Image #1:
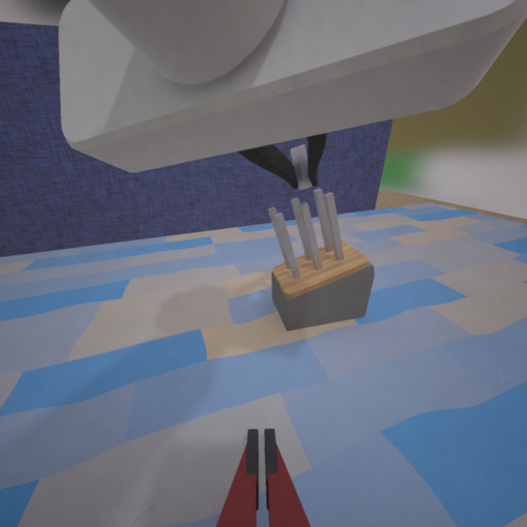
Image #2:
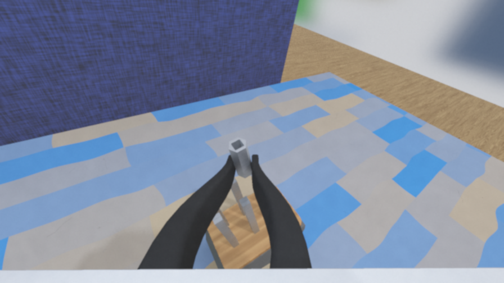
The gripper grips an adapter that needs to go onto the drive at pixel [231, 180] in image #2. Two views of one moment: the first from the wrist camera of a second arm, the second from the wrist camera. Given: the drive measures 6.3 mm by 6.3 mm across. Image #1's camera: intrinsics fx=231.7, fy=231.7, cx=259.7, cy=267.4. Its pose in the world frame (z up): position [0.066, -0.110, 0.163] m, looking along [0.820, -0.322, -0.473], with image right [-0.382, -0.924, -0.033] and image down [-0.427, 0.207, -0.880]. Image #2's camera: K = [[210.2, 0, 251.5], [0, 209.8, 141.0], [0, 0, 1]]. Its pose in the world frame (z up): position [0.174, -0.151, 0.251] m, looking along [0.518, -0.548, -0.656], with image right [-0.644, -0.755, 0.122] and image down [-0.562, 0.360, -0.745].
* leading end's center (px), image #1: [306, 186]
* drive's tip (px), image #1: [294, 199]
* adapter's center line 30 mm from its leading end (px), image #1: [298, 150]
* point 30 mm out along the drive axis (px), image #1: [285, 165]
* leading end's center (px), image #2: [245, 171]
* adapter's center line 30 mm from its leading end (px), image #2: [238, 147]
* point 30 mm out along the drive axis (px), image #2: [222, 158]
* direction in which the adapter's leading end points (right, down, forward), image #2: [0.13, 0.64, 0.76]
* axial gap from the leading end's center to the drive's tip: 7.6 mm
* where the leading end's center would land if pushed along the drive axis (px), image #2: [246, 176]
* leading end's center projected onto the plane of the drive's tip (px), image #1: [308, 195]

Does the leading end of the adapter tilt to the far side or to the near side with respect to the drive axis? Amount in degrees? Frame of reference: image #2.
0 degrees

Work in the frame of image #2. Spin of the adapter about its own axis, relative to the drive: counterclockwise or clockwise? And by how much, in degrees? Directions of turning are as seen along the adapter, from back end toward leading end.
0 degrees

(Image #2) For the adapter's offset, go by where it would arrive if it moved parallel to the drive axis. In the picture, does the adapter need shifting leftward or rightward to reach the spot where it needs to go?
It needs shifting leftward.

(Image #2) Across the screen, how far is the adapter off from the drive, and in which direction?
12.3 mm to the right

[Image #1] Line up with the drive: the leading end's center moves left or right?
left

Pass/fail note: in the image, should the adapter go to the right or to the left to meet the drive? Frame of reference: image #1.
To the left

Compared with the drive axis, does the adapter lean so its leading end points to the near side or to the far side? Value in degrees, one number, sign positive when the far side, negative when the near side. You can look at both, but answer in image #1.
0
